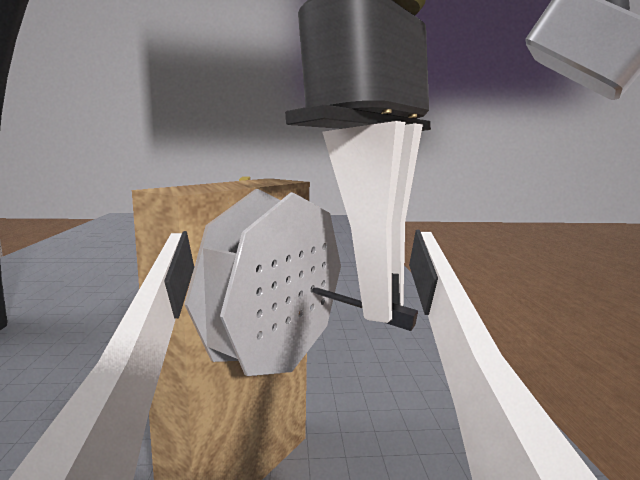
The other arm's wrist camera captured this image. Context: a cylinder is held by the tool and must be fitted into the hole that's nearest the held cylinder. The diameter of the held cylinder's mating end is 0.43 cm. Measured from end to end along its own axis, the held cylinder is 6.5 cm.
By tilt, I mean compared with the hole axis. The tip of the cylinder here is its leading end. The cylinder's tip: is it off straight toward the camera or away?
Toward, by 9°.
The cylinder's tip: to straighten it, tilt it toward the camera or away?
Away, by 9°.
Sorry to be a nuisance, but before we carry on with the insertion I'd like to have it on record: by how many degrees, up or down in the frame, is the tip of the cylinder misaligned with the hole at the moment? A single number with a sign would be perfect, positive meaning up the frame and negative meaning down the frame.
+3°
